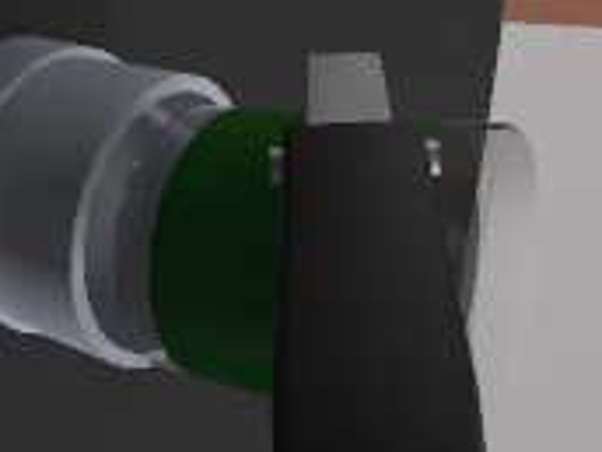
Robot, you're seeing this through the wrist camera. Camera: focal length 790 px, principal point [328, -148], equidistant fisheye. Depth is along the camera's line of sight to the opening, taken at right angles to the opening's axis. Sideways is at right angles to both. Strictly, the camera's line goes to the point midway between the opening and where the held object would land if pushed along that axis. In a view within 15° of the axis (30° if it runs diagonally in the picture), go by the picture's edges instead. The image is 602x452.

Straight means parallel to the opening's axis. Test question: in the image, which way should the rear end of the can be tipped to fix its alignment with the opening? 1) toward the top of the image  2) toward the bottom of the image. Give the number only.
2
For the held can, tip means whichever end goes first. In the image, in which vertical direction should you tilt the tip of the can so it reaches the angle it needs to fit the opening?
Up
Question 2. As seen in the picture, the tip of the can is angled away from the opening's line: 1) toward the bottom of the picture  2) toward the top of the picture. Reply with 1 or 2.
1
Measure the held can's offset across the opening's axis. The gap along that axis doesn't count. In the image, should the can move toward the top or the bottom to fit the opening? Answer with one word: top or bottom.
top
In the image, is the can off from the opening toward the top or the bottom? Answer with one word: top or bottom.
bottom
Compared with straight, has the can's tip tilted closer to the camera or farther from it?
Farther from the camera.
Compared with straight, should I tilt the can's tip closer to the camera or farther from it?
Closer to the camera.
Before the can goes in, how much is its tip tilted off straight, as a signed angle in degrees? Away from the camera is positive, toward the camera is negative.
+3°
